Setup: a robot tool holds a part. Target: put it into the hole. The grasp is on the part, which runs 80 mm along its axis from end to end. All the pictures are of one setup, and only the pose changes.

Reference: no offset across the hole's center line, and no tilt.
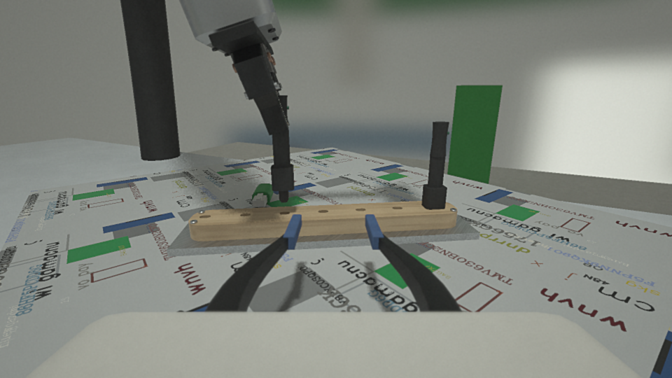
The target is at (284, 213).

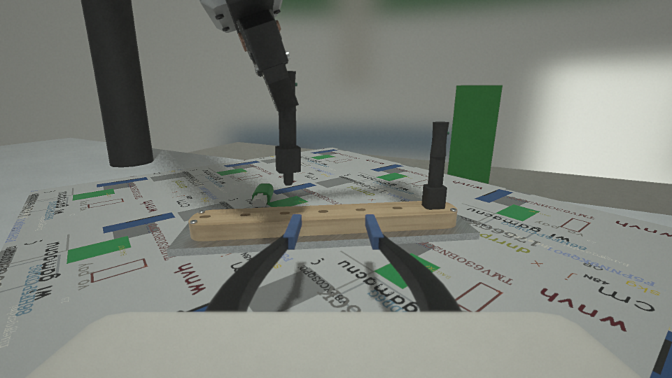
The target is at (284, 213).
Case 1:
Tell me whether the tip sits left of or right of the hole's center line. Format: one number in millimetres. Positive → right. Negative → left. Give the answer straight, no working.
+3.9
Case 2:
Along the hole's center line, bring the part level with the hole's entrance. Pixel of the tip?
(290, 216)
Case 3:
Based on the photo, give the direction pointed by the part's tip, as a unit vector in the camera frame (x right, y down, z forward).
[-0.03, 0.95, 0.31]

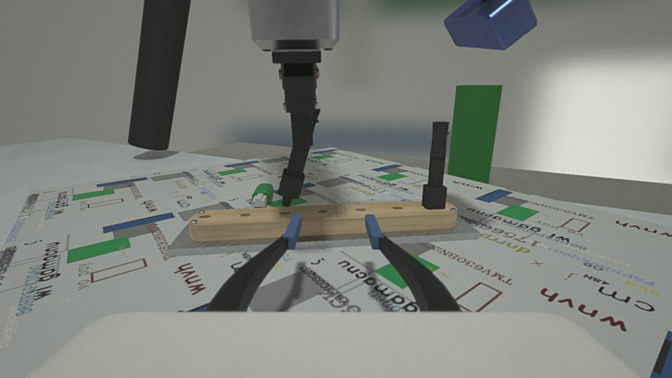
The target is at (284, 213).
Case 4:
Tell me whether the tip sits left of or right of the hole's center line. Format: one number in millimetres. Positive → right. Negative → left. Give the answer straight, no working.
+0.8
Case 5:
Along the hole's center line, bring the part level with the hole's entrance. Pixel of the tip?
(285, 212)
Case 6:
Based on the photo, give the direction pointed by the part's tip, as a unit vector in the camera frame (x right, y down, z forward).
[-0.29, 0.88, 0.37]

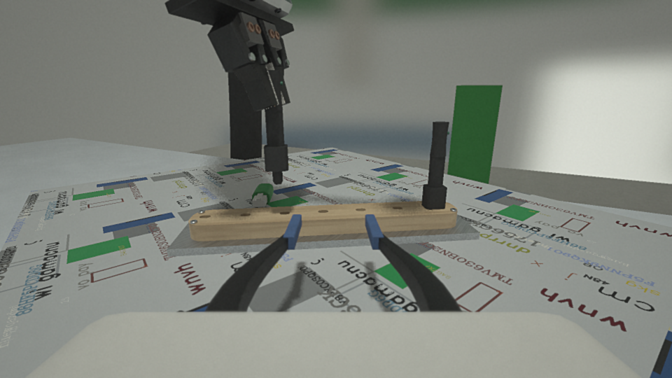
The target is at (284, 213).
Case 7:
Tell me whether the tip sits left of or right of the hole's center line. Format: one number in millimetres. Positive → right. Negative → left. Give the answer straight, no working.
-3.8
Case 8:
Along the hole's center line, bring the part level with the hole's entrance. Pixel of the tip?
(279, 216)
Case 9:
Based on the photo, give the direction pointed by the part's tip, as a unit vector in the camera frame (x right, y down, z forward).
[0.01, 0.96, 0.28]

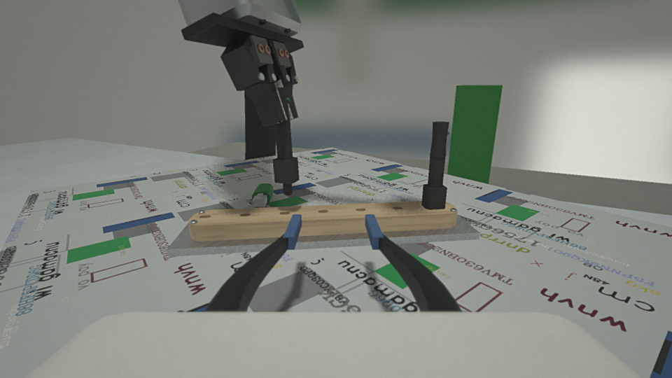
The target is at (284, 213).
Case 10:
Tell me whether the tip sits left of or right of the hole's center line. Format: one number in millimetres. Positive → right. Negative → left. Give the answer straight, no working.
+3.5
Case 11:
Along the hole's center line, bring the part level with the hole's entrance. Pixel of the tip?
(289, 212)
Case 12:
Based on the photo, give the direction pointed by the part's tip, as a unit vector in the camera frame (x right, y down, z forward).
[0.04, 0.96, 0.27]

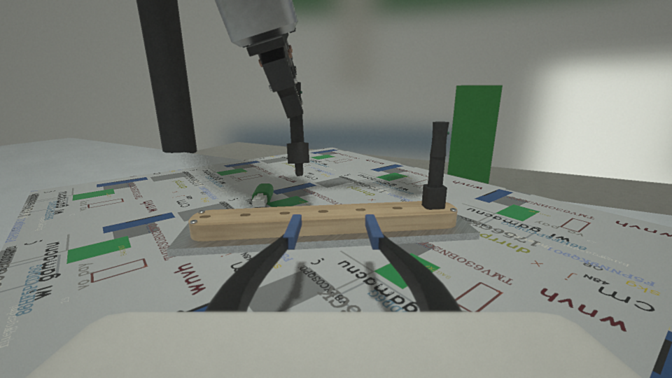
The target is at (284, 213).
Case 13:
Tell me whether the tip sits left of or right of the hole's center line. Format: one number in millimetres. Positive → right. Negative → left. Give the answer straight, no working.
+13.5
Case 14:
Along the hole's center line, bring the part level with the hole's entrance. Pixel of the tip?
(300, 198)
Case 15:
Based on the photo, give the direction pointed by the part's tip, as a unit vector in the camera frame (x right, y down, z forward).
[0.06, 1.00, 0.04]

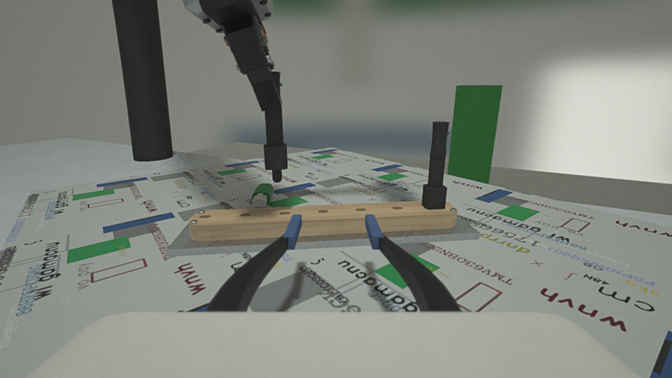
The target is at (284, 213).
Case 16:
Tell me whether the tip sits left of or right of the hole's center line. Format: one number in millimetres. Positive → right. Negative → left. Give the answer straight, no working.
-4.2
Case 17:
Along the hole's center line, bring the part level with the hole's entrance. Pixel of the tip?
(279, 212)
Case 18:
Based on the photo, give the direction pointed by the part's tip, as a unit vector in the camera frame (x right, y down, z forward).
[0.01, 0.96, 0.27]

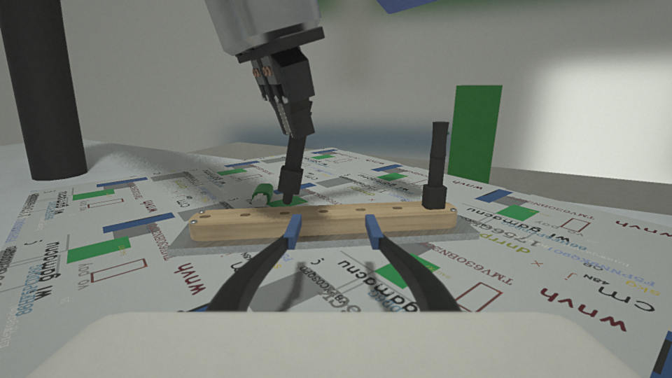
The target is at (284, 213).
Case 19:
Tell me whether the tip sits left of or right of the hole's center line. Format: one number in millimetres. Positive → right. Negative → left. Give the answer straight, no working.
+1.8
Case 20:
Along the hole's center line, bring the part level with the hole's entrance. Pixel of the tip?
(287, 213)
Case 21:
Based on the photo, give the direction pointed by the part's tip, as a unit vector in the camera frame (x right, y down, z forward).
[-0.20, 0.94, 0.29]
